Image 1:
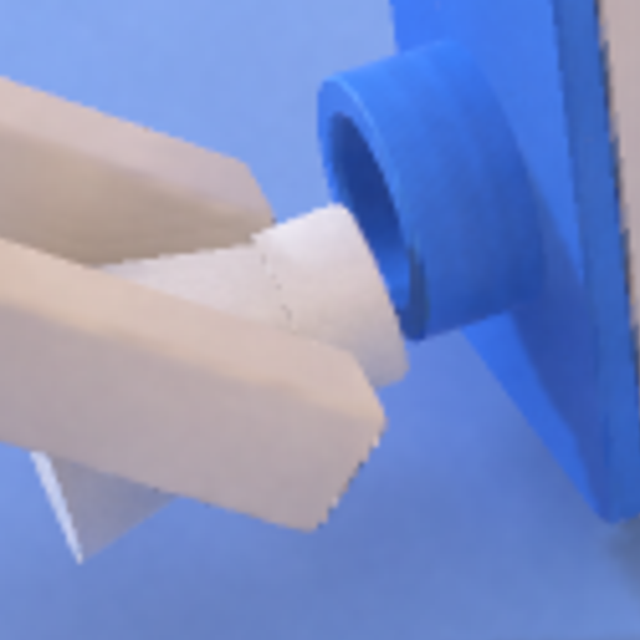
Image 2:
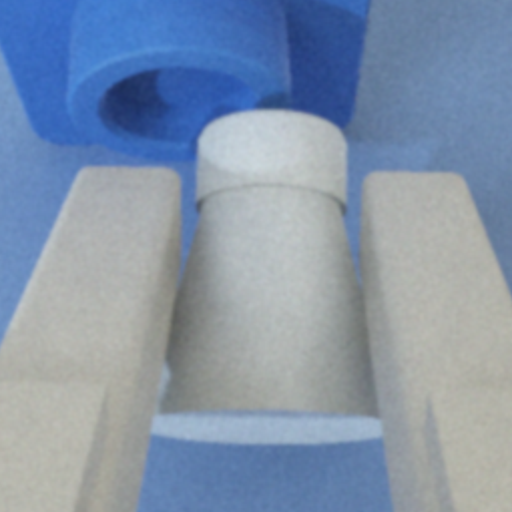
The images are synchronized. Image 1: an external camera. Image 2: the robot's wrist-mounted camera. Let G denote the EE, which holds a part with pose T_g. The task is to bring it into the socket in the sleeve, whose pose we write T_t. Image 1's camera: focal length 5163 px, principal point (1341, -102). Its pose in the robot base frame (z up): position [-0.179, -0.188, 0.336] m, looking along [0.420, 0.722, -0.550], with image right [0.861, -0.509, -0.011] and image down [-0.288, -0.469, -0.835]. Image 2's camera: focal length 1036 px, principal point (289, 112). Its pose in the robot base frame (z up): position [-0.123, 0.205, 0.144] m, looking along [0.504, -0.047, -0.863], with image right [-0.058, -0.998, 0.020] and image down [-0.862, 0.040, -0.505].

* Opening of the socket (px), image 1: (369, 210)
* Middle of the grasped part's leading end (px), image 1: (374, 289)
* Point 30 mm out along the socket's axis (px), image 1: (75, 307)
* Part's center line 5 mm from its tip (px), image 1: (325, 308)
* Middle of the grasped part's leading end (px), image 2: (272, 139)
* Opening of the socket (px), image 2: (180, 111)
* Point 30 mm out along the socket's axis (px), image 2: (182, 345)
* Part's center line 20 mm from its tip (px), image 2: (269, 297)
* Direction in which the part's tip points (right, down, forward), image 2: [0.01, -0.91, 0.41]
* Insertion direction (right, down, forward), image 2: [-0.06, -0.86, 0.50]
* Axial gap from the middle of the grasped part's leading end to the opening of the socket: 4 mm
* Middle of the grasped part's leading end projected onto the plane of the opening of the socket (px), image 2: (270, 110)
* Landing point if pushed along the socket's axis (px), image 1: (413, 276)

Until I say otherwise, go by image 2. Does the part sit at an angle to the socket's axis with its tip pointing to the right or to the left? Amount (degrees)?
4° right

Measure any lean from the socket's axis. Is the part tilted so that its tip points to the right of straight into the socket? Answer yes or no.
yes

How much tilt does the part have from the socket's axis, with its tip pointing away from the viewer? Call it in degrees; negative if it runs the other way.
-6

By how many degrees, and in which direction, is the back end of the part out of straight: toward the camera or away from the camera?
6°, away from the camera

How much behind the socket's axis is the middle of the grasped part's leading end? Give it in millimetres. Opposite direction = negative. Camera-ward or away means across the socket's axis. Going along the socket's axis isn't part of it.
1

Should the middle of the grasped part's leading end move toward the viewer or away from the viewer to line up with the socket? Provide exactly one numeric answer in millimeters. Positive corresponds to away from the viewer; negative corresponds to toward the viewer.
-1

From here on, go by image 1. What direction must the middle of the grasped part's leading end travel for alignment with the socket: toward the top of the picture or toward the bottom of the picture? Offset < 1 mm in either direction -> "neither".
Up

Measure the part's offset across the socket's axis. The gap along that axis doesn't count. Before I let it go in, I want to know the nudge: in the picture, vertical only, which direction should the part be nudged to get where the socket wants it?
Up
